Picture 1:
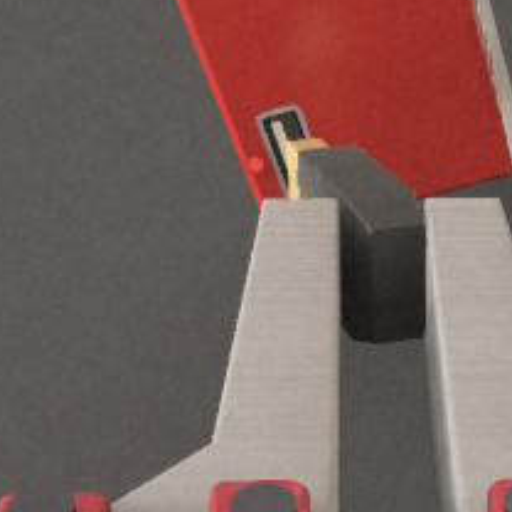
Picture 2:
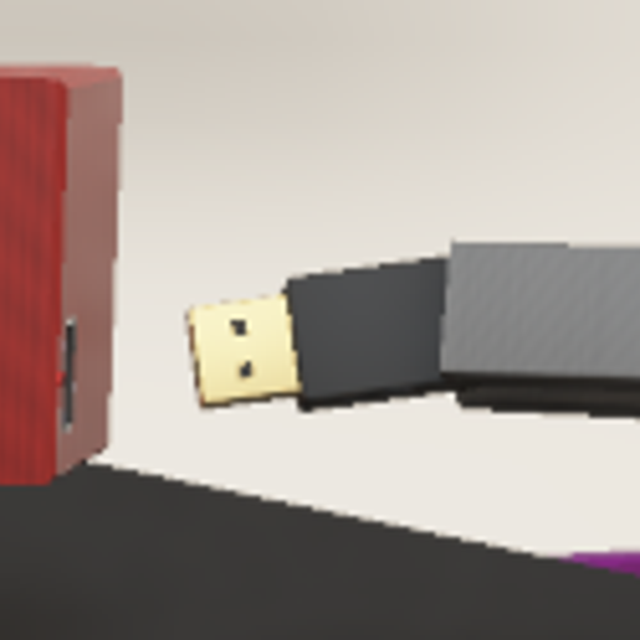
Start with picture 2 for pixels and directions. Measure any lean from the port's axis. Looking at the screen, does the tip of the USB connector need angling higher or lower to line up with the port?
Higher

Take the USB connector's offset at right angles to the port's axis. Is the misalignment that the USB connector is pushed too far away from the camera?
Yes

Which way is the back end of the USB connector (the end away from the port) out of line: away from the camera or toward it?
Away from the camera

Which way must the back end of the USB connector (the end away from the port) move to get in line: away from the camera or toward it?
Toward it

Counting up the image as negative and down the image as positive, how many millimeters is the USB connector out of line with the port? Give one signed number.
-2 mm

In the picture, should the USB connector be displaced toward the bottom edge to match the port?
Yes
